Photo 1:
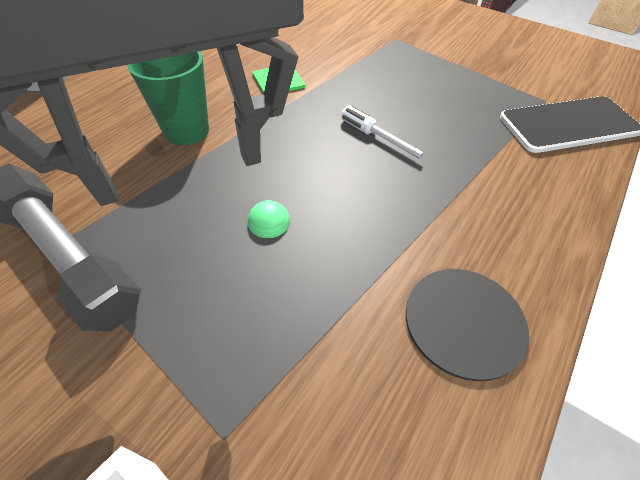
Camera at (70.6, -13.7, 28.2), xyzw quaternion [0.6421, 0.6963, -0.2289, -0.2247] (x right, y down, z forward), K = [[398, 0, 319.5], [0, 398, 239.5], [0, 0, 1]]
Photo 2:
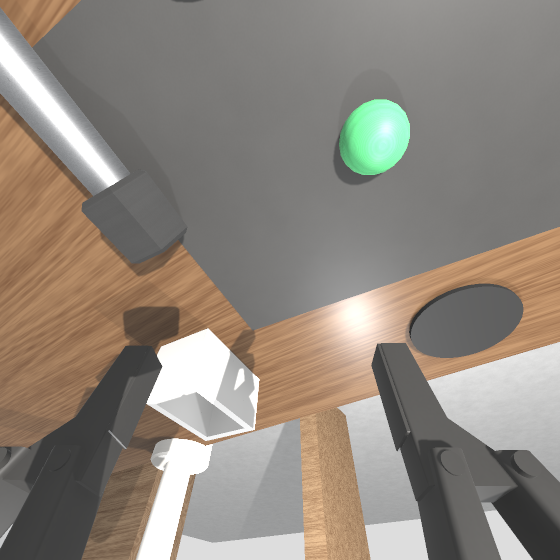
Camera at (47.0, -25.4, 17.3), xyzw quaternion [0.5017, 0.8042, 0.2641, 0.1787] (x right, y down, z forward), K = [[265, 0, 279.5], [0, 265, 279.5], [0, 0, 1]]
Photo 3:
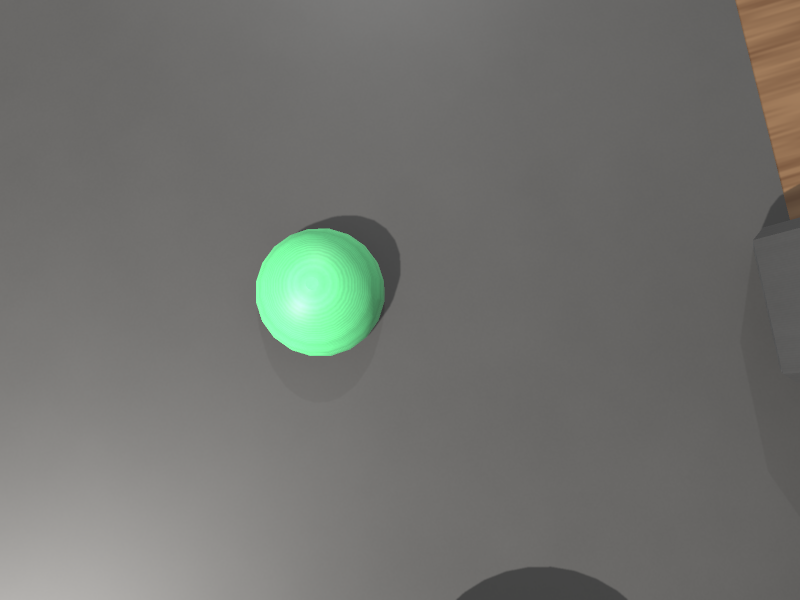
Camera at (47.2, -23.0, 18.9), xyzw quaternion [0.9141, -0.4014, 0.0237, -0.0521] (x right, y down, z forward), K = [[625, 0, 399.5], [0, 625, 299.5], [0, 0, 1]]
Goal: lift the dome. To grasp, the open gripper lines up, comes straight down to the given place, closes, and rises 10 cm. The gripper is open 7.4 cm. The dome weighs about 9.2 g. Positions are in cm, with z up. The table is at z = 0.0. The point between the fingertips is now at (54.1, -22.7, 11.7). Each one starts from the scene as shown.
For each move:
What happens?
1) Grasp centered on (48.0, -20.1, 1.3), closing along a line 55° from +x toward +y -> It slips out of the fingers as they lift.
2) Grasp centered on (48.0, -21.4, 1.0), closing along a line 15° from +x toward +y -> It slips out as the fingers close.
